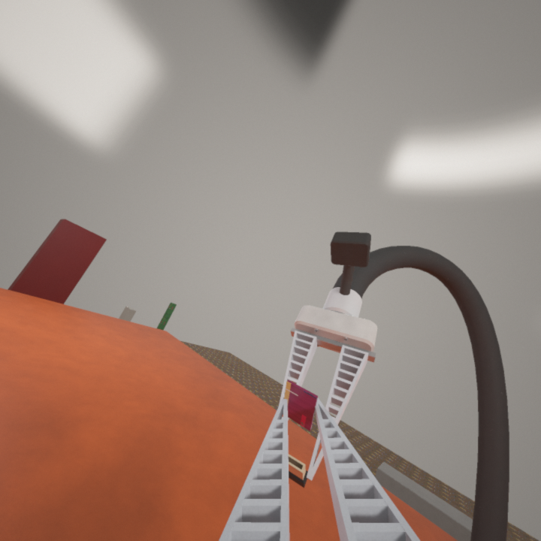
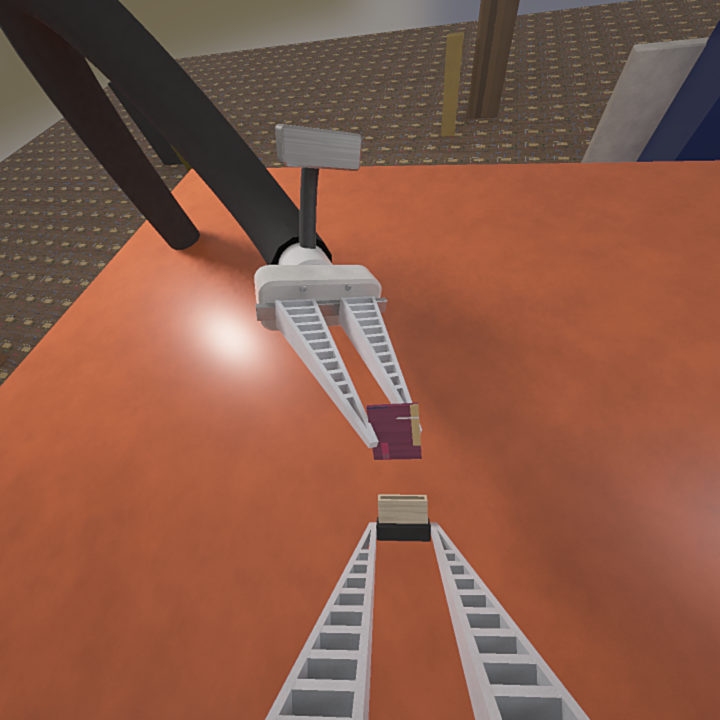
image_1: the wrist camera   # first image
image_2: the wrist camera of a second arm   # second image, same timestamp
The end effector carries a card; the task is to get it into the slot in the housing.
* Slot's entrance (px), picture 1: (287, 458)
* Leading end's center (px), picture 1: (296, 421)
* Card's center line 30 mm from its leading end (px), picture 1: (301, 390)
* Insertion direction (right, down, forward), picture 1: [0.08, 0.86, 0.50]
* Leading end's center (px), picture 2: (397, 458)
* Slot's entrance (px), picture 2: (402, 497)
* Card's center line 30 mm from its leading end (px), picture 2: (392, 408)
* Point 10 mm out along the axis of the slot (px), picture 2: (401, 481)
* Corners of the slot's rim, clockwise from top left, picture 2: (380, 495), (424, 496), (424, 499), (380, 499)
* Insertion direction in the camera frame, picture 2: [0.04, 0.99, 0.14]
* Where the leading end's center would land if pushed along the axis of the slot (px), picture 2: (399, 514)
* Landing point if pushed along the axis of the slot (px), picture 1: (297, 440)
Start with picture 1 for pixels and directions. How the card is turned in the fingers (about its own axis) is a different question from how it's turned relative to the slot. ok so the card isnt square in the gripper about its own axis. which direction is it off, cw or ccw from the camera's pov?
cw
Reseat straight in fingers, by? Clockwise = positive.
-29°
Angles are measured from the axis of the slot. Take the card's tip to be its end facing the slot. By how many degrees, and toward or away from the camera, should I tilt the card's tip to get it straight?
12 degrees, away from the camera.
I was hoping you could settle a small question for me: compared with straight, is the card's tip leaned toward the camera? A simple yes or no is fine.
Yes
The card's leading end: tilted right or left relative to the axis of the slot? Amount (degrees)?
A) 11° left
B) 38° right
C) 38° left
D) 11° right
A
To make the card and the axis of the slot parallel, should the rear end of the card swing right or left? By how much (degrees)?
Left, 11°
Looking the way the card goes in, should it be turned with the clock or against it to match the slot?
Against it
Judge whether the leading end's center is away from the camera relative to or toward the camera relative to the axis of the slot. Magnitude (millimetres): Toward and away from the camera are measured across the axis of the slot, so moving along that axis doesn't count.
Away, 11 mm
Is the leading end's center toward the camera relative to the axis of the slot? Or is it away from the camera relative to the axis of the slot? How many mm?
Away, 11 mm
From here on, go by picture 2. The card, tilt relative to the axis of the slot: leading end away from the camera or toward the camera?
Away
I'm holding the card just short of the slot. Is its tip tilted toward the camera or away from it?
Away from the camera.
